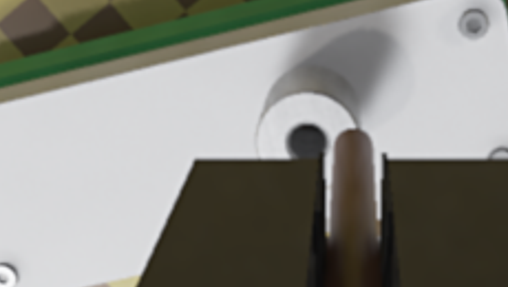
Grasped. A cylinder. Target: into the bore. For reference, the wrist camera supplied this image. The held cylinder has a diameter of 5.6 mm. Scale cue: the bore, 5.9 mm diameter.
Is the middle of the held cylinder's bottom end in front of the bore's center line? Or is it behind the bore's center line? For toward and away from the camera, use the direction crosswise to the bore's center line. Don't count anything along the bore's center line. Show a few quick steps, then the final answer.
Tip at (353,146), bore at (307,143)
Gap along the axis ≈ 12.0 mm
Pushed straight in, it lands at (353,121)
Its miss has a component of 24.7 px toward the viewer
Scale that way ≈ 6.46 px/mm
Offset = 24.7 / 6.46 = 3.8 mm
Final answer: in front

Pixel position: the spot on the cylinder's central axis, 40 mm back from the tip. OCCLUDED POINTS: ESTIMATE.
(353,265)

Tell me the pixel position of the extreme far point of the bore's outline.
(306,161)

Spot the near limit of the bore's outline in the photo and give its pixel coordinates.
(309,124)

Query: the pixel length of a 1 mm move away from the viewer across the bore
6.4

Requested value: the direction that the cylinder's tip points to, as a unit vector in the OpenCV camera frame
[0.00, -0.37, 0.93]

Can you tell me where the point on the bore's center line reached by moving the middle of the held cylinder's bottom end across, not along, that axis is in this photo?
(304,168)

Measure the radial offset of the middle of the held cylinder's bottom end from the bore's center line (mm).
7.6 mm
